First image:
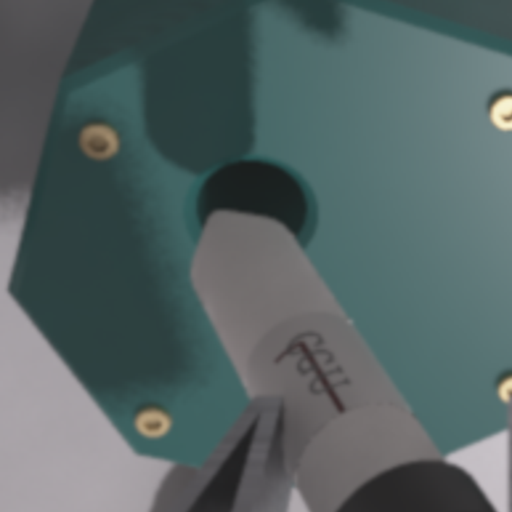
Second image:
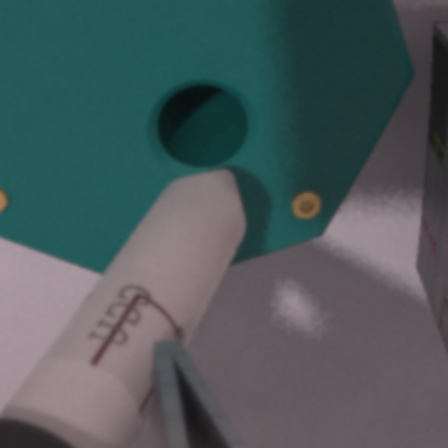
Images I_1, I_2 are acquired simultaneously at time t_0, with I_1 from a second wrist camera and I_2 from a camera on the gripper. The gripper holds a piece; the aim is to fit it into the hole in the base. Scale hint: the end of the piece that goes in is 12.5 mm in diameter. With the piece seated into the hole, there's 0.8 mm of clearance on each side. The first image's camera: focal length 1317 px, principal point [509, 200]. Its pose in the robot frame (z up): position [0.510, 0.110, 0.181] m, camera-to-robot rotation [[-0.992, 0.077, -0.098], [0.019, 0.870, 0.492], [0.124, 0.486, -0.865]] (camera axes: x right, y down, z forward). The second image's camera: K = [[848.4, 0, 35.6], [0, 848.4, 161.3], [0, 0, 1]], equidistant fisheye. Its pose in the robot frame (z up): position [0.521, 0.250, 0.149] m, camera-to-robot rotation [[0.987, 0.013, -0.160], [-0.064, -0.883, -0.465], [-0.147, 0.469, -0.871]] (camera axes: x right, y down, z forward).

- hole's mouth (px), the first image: [251, 214]
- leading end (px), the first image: [219, 221]
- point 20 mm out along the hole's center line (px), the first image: [243, 300]
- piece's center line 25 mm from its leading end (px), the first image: [281, 326]
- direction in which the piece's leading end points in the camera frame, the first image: [-0.44, -0.43, 0.79]
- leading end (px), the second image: [224, 179]
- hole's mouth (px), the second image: [202, 131]
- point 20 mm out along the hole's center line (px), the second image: [206, 198]
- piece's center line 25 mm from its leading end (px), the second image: [166, 274]
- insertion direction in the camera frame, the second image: [0.15, -0.47, 0.87]
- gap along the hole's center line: 8 mm
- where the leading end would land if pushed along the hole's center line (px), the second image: [221, 153]
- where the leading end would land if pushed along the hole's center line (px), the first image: [224, 190]

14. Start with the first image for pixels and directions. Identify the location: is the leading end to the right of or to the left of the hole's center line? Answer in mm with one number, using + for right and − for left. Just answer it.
-4

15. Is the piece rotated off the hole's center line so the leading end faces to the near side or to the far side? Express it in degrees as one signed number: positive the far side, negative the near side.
4.6

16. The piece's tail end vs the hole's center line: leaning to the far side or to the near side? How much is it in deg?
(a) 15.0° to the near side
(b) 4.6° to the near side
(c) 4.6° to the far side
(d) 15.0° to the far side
b

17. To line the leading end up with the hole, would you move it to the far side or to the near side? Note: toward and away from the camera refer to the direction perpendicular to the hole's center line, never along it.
far side

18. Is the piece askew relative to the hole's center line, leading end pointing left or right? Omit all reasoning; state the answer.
left

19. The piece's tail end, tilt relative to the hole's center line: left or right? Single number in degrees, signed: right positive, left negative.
18.3
